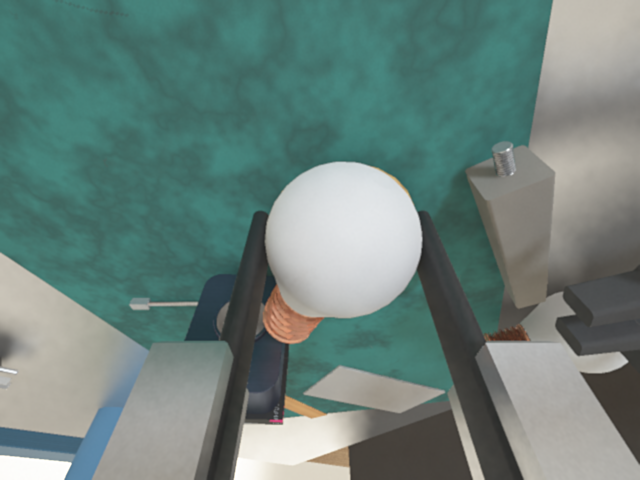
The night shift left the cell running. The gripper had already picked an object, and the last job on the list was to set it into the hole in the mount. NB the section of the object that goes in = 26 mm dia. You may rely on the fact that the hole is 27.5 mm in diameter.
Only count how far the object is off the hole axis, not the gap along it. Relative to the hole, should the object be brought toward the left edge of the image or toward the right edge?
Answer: It should be brought toward the left edge.

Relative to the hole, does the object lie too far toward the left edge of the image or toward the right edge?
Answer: It lies too far toward the right edge.

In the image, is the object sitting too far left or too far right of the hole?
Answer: Right

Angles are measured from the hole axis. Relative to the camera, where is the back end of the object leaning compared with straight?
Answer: Toward the camera

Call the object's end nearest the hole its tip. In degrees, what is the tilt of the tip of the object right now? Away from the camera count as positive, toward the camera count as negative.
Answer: +5°

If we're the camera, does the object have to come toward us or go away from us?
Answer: away from us

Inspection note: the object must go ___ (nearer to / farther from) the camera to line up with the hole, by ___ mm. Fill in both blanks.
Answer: Farther from, 17.8 mm

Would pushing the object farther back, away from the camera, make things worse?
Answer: No

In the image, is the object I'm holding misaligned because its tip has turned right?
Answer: No

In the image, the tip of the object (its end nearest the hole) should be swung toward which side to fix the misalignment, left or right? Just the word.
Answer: right

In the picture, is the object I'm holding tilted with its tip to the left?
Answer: Yes
